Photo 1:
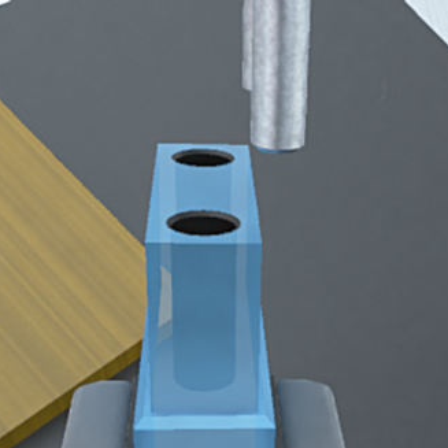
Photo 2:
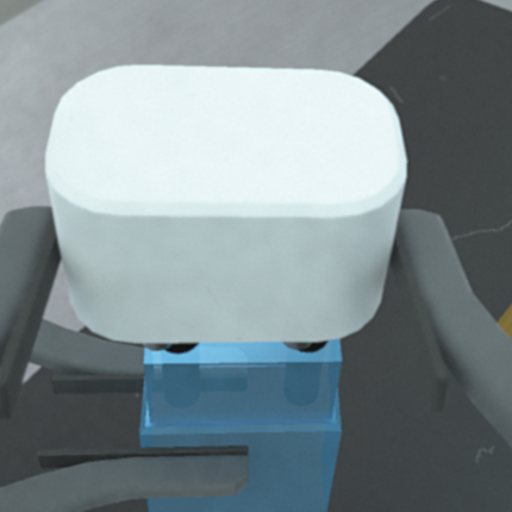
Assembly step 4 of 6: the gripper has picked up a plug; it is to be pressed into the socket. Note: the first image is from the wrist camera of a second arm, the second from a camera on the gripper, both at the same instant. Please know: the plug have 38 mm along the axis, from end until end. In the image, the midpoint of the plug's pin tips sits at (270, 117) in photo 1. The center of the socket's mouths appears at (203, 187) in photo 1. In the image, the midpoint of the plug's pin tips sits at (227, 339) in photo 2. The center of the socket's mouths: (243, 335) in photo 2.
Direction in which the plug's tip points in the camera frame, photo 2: [-0.09, 0.71, 0.70]
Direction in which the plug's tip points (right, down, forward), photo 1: [-0.05, 0.88, 0.47]
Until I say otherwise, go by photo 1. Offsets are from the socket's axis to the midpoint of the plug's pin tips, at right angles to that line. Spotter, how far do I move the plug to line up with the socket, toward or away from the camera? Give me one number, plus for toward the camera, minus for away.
-2 mm
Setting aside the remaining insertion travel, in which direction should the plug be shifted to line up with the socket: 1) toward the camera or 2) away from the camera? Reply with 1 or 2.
2
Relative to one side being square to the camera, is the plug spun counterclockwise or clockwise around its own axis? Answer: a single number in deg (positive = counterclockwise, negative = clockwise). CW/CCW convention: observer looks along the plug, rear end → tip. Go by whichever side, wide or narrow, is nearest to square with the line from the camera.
4
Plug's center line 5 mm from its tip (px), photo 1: (272, 60)
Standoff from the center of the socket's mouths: 7 mm
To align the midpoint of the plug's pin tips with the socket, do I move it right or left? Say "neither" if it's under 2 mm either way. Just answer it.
Left
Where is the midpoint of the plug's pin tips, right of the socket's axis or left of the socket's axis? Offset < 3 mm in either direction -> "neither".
Right
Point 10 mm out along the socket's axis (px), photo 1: (202, 80)
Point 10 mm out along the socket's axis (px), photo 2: (245, 293)
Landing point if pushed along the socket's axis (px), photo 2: (227, 370)
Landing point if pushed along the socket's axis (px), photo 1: (268, 196)
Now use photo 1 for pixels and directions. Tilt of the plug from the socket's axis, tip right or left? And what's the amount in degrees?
0 degrees
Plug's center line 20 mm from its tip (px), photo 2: (229, 242)
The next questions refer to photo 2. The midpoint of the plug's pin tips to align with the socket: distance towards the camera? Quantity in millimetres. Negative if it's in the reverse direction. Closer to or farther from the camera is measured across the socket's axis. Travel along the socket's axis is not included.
-6
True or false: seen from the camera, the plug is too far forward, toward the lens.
True
